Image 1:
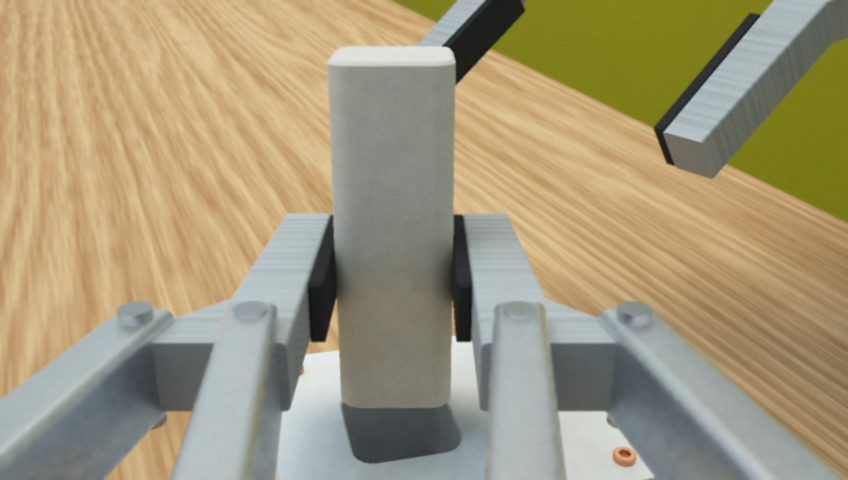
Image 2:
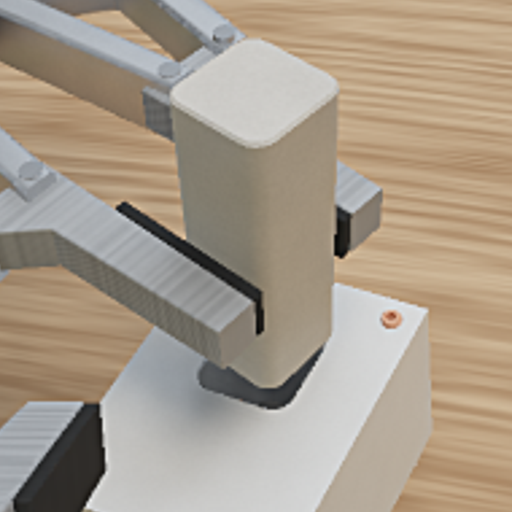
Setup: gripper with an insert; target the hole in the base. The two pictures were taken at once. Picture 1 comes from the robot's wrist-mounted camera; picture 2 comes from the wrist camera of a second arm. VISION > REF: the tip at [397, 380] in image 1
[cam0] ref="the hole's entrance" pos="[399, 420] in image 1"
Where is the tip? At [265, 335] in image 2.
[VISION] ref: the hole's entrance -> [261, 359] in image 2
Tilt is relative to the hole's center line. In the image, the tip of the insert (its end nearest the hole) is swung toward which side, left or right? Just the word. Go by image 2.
left

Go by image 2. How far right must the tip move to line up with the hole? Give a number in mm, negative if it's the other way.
-1.8

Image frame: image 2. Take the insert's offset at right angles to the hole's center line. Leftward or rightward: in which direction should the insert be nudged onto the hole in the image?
Leftward

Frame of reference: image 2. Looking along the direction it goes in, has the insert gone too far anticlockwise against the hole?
No

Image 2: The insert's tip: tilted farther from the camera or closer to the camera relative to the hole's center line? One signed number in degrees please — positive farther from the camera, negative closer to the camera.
4.7

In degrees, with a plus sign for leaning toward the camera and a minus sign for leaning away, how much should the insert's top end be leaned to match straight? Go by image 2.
-4.7°

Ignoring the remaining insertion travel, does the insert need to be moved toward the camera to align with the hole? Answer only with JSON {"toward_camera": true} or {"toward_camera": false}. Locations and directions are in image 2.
{"toward_camera": false}

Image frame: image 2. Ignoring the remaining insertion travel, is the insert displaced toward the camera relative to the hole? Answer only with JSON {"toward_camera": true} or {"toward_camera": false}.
{"toward_camera": true}
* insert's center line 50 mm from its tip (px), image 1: [393, 120]
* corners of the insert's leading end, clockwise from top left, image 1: [351, 356], [445, 356], [448, 407], [342, 407]
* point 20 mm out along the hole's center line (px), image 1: [400, 333]
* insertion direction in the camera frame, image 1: [-0.02, 0.89, 0.46]
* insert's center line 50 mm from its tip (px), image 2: [256, 141]
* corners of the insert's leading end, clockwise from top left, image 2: [195, 340], [261, 281], [336, 330], [270, 393]
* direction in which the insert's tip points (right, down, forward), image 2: [-0.05, 0.53, 0.84]
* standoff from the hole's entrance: 7.8 mm
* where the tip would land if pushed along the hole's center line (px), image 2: [271, 361]
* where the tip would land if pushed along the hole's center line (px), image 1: [396, 413]

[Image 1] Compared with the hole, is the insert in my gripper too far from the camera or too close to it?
It's too far from the camera.

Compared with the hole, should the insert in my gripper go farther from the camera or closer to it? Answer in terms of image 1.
It should go closer to the camera.
